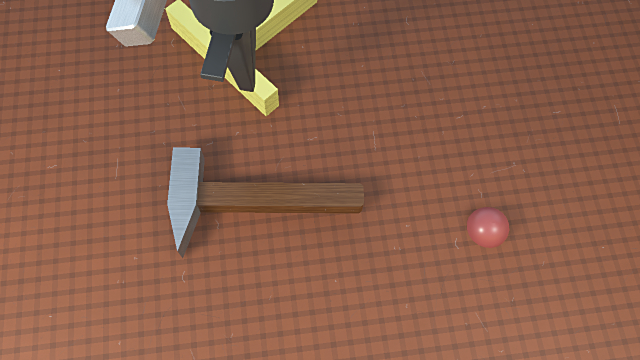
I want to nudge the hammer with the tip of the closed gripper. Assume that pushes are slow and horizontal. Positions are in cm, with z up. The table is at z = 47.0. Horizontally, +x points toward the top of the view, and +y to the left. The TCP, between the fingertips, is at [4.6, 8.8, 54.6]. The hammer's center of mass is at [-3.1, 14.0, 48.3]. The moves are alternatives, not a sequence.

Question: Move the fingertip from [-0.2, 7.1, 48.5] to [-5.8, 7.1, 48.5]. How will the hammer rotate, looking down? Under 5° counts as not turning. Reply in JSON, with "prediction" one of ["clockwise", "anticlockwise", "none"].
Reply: {"prediction": "clockwise"}

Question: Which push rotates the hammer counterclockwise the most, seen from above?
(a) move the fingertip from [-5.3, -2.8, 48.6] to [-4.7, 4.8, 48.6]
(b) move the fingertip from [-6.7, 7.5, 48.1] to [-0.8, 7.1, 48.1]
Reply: (b)

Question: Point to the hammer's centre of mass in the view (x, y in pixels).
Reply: [194, 193]

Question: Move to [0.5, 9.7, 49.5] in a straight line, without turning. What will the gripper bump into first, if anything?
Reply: Nothing

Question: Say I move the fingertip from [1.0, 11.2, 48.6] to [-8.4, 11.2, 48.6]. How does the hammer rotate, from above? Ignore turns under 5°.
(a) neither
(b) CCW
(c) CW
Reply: c

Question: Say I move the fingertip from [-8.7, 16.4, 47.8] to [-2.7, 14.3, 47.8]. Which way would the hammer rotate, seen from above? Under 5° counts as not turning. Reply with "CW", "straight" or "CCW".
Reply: CCW
